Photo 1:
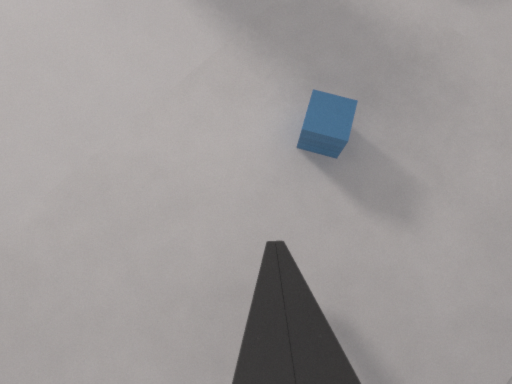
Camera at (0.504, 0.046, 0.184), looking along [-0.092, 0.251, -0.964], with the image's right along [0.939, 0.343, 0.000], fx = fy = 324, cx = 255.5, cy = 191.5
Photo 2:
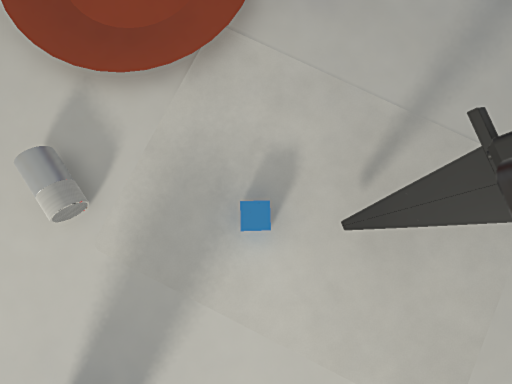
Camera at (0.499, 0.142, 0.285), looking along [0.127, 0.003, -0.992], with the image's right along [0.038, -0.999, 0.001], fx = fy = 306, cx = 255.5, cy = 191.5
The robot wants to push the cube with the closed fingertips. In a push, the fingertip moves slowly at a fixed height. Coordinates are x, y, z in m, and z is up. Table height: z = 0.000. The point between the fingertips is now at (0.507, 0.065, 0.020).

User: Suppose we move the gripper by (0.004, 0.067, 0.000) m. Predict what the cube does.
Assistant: It slides along with almost no turn.

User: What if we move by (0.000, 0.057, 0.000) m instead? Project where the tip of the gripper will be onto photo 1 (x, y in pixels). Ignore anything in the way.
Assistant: (309, 146)

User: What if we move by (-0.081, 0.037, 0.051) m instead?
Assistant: (123, 75)
